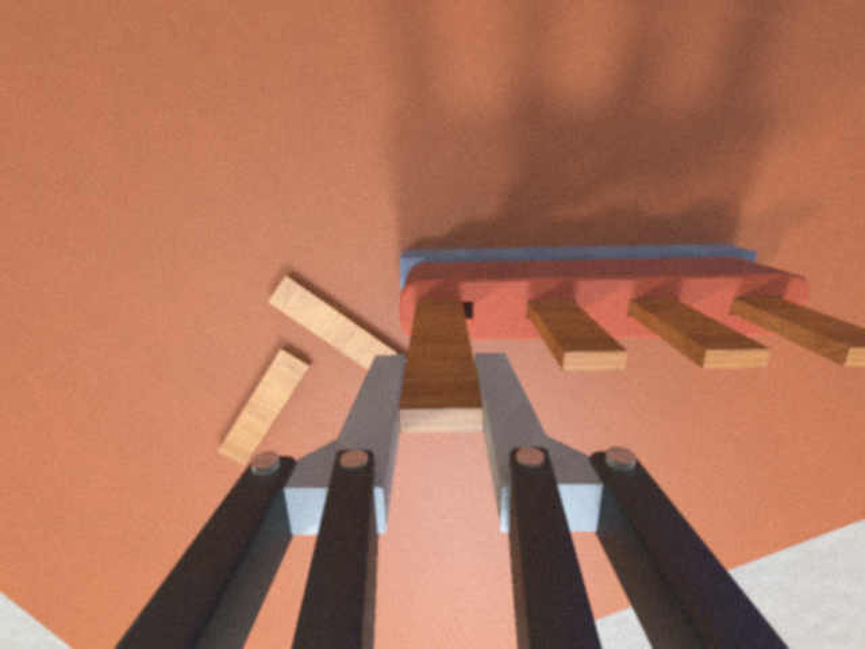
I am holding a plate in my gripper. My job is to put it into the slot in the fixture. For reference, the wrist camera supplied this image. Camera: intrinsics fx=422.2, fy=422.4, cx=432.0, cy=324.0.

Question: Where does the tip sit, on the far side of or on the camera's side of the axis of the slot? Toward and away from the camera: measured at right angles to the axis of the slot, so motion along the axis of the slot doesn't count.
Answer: camera's side
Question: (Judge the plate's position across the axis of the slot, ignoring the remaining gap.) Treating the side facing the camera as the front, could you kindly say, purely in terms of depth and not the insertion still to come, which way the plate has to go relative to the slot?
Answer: Toward the back
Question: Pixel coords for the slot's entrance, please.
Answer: [449, 310]
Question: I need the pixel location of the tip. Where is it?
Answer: [438, 306]
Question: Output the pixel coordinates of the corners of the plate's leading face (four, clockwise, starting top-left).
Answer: [416, 299], [461, 298], [461, 313], [416, 314]
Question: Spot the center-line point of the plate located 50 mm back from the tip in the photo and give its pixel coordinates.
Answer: [439, 352]
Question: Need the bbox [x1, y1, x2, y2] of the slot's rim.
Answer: [425, 301, 473, 319]
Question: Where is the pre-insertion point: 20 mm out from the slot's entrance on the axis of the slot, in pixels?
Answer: [451, 326]
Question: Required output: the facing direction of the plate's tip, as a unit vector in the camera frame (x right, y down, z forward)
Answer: [0.01, -0.34, 0.94]
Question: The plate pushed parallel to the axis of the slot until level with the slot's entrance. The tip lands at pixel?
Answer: [438, 306]
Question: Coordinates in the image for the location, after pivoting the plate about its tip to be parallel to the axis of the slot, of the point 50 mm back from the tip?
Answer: [439, 352]
